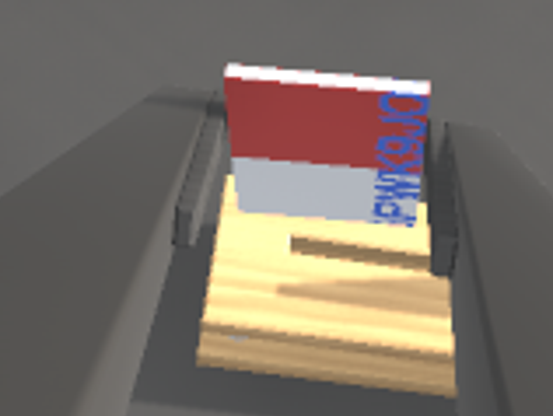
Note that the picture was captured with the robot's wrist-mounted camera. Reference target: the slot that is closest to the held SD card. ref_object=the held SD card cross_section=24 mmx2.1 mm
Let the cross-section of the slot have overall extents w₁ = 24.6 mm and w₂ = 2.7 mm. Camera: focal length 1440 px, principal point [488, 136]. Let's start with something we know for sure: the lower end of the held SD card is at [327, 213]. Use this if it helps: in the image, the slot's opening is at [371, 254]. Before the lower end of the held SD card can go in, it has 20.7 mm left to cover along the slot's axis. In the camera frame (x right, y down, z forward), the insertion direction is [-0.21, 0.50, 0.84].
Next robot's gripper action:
Tilt the held SD card's back end 7.1° right, pivoting on its lower end. Move the held SD card 7.7 mm right and 6.5 mm farther from the camera. Then guide it straight in.
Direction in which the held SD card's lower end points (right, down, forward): [-0.09, 0.53, 0.84]
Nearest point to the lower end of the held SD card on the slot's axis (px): [393, 189]
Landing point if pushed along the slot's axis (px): [310, 277]
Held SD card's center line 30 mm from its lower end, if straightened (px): [358, 97]
